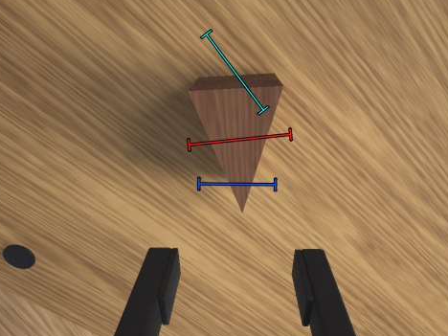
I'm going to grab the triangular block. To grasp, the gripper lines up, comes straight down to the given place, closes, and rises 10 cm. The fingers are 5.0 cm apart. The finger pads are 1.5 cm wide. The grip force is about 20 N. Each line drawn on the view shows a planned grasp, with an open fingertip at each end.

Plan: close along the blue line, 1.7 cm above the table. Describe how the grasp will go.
It's held firmly, and lifts cleanly.
